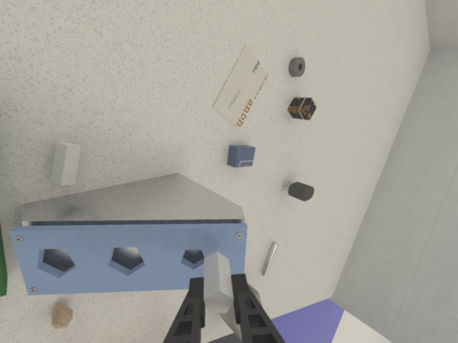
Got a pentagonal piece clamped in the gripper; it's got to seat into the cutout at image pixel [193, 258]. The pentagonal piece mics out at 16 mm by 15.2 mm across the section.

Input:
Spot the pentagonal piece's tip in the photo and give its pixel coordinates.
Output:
[216, 262]

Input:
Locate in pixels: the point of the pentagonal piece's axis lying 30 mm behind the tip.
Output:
[218, 301]

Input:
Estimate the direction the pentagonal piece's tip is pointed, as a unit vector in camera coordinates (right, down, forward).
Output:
[-0.09, -0.33, 0.94]

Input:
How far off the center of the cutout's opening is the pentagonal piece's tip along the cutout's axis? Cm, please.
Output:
1.19 cm

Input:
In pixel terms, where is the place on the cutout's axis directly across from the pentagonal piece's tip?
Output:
[192, 271]

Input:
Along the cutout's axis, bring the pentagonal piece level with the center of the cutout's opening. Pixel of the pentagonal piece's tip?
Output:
[215, 250]

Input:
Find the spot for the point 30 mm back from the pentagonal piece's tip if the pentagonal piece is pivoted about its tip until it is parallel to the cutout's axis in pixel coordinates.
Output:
[218, 301]

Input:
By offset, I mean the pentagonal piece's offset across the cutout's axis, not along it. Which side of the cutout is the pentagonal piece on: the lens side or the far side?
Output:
the lens side

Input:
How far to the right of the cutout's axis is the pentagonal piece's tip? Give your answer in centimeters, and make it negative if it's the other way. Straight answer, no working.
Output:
+1.52

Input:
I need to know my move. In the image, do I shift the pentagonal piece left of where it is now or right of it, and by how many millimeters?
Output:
Left of it, 15.2 mm
